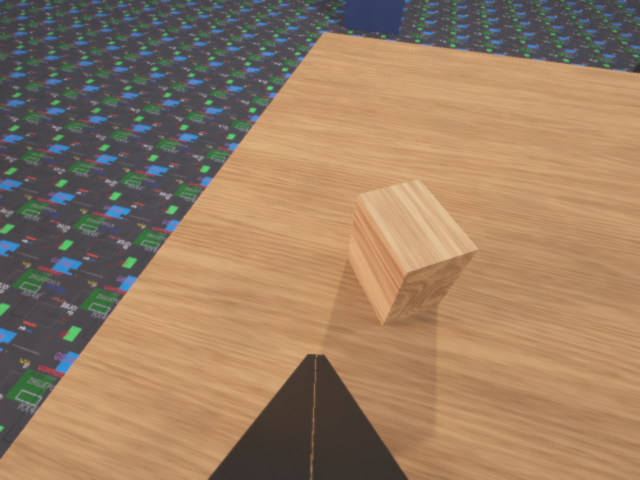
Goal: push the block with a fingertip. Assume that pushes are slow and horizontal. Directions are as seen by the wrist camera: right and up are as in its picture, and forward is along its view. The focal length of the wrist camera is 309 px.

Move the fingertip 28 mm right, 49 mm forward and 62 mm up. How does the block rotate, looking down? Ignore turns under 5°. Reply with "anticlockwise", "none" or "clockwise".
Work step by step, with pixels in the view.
The push goes from (315, 361) to (362, 228).
In the view, it goes mostly up.
The center of mass is at (400, 254). Projected to the push's height, it's at (402, 249).
The push's line passes left of the center of mass.
Pushing up, left of the center of mass, turns it clockwise.
Answer: clockwise

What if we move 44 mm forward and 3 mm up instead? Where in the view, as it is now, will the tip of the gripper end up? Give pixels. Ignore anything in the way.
(316, 327)

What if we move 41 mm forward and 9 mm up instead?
(316, 319)
